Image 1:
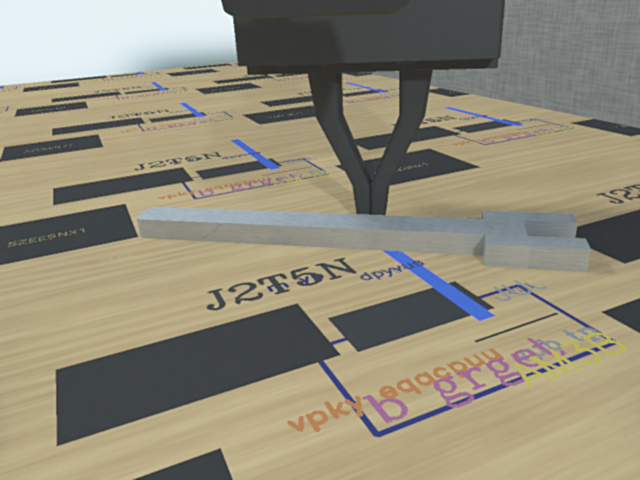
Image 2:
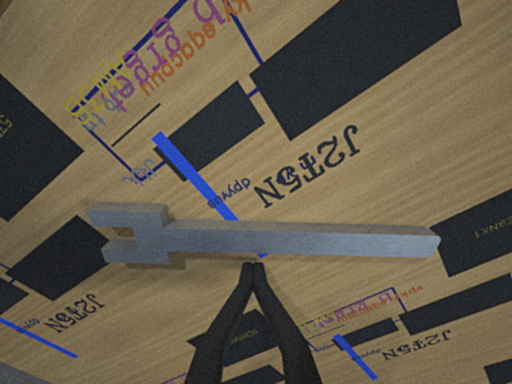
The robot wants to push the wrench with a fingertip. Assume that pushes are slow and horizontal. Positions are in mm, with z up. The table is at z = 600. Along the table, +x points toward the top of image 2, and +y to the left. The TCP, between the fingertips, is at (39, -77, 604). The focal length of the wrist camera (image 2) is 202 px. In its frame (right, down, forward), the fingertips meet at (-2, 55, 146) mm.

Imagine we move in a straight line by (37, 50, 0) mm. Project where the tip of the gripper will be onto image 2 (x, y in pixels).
(175, 226)

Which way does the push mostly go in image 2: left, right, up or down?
left

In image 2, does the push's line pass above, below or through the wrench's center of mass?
Below it

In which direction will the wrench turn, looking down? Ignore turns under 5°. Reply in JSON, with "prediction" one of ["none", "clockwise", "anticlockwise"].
{"prediction": "clockwise"}
